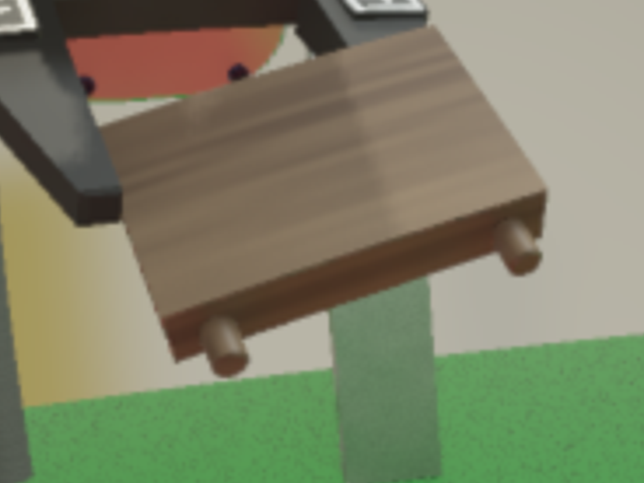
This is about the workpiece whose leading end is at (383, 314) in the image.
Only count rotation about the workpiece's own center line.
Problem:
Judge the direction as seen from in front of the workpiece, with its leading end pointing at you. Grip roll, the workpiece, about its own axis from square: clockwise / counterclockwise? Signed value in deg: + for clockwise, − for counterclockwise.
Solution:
-16

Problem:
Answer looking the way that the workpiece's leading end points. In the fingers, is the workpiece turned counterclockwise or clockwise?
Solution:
clockwise
